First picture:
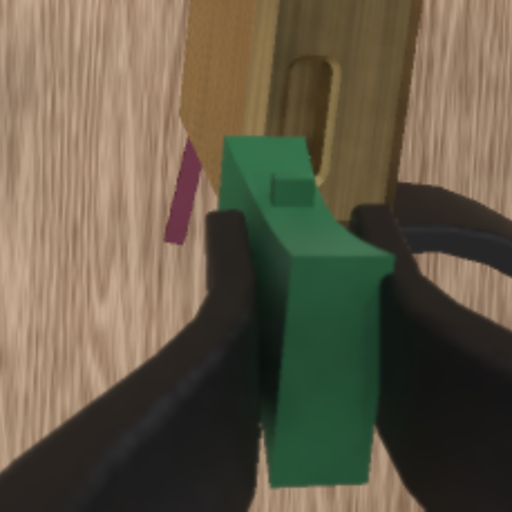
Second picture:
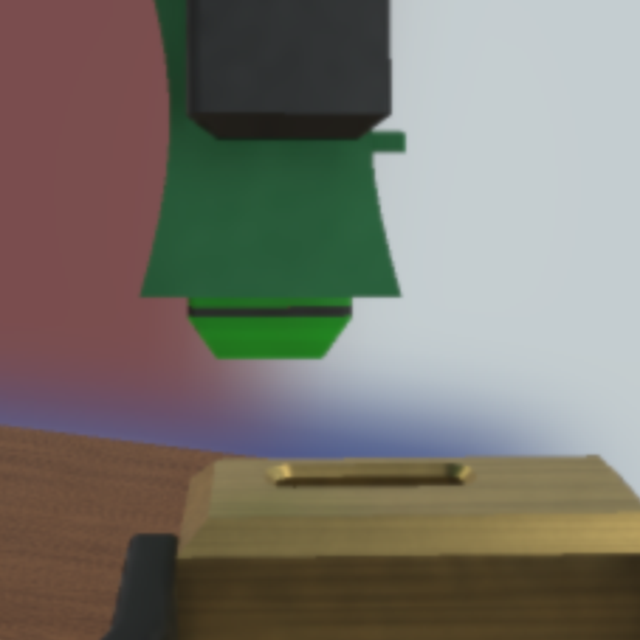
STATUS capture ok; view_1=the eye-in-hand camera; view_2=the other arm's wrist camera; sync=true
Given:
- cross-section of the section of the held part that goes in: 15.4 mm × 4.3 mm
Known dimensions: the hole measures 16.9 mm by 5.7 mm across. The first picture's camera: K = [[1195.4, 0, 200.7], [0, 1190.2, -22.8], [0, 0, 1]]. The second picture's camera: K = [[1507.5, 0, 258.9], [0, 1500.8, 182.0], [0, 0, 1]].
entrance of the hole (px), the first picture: (307, 122)
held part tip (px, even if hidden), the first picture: (245, 209)
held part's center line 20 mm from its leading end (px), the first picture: (282, 281)
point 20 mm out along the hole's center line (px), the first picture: (352, 180)
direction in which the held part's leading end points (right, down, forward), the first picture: [-0.17, -0.21, 0.96]
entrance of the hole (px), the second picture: (369, 474)
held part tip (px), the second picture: (269, 356)
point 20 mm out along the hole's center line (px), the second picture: (368, 251)
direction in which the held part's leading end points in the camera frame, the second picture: [0.00, 1.00, 0.08]
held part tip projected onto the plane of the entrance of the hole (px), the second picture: (270, 448)
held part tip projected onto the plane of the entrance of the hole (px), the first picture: (231, 182)
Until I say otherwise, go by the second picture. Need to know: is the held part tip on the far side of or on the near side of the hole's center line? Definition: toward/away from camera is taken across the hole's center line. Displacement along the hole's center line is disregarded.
far side
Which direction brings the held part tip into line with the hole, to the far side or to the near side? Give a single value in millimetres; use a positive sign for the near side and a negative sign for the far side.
9.3
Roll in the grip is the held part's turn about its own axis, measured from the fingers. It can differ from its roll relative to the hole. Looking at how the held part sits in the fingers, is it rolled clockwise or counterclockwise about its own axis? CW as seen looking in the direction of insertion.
clockwise
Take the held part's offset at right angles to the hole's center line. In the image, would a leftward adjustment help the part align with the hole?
No
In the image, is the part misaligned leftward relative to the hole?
Yes
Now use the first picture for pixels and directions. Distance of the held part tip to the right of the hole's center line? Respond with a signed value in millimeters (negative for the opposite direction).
-10.4
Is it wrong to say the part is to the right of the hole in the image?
Yes
